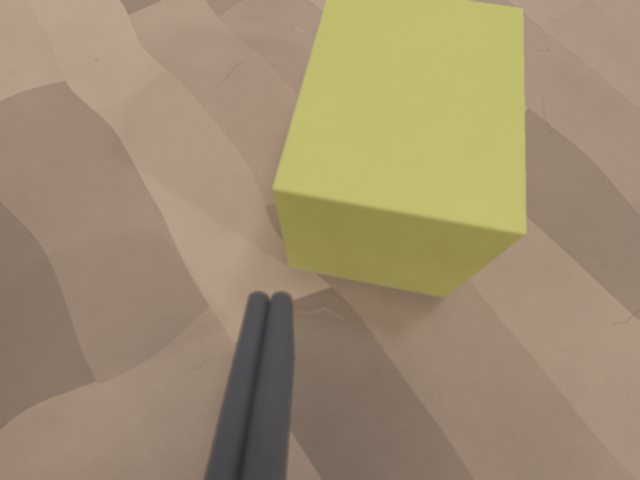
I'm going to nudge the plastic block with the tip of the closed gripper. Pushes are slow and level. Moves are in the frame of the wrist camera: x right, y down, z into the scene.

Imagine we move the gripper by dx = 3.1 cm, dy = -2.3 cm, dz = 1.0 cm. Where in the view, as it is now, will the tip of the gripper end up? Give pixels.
[400, 230]

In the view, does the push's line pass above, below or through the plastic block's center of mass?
Below it

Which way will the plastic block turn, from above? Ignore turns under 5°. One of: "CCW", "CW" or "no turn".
CCW

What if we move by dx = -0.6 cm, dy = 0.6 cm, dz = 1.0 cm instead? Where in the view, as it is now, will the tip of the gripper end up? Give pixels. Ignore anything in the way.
[252, 343]

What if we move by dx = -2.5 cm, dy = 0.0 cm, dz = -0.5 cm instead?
[152, 336]

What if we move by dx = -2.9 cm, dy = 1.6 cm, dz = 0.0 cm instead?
[144, 402]
